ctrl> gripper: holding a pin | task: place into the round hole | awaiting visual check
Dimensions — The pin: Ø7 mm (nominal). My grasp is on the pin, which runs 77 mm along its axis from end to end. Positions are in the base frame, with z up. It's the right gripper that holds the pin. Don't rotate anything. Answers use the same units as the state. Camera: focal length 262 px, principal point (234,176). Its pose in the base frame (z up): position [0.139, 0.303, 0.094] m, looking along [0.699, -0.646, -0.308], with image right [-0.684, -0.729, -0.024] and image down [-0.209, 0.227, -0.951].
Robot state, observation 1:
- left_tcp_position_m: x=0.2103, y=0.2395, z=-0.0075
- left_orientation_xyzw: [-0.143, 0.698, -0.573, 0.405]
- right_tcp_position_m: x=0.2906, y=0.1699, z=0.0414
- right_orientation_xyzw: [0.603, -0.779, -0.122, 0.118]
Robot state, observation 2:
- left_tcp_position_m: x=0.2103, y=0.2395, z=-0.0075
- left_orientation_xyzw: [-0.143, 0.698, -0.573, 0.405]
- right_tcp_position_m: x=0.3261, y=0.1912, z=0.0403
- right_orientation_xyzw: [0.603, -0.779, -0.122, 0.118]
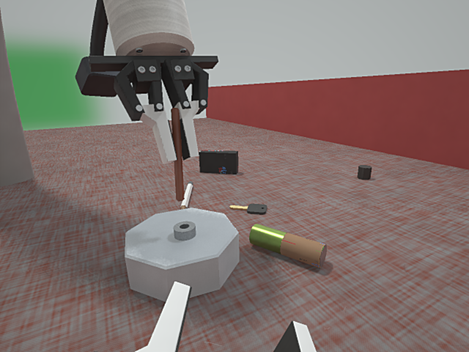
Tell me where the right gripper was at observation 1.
x=0.2906, y=0.1699, z=0.0414
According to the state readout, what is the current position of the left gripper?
x=0.2103, y=0.2395, z=-0.0075
